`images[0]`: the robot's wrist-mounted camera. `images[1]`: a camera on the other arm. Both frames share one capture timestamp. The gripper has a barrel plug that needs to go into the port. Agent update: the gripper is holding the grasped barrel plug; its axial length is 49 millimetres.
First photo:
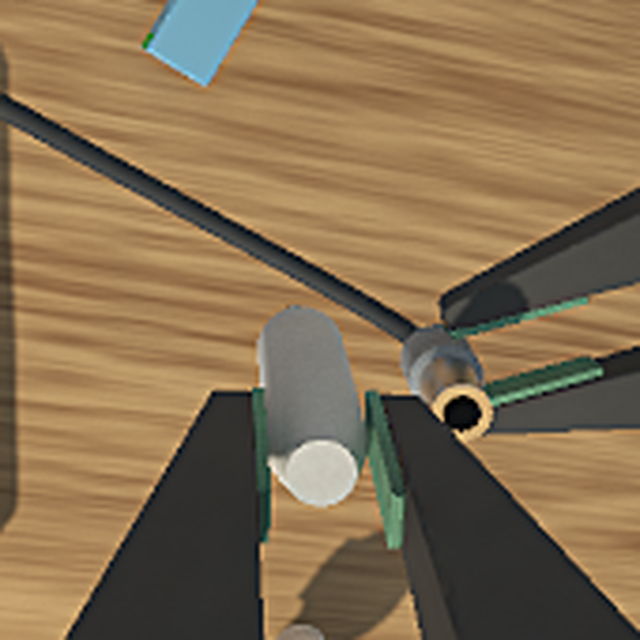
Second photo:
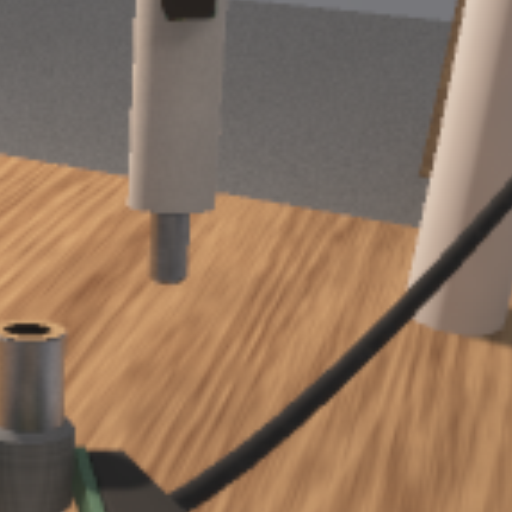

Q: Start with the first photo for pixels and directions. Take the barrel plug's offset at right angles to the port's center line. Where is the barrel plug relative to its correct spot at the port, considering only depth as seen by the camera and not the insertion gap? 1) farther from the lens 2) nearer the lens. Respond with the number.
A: 2
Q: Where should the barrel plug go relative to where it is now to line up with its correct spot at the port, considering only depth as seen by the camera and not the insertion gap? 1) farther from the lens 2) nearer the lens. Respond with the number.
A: 1
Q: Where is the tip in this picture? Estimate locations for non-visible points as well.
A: (296, 320)
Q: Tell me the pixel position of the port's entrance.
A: (461, 413)
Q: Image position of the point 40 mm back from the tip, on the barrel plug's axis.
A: (315, 436)
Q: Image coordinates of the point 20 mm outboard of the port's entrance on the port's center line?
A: (489, 474)
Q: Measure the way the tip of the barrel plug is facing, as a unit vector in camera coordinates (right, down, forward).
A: [0.01, -0.22, 0.98]
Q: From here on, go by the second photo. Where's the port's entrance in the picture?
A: (28, 329)
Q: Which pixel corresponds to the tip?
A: (167, 281)
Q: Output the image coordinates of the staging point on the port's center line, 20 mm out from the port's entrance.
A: (31, 173)
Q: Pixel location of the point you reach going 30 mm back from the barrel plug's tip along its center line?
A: (177, 71)
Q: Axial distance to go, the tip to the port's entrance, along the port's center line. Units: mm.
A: 1 mm
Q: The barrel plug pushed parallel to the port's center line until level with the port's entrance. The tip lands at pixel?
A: (166, 291)
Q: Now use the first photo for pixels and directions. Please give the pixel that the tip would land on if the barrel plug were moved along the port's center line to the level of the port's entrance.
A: (295, 317)
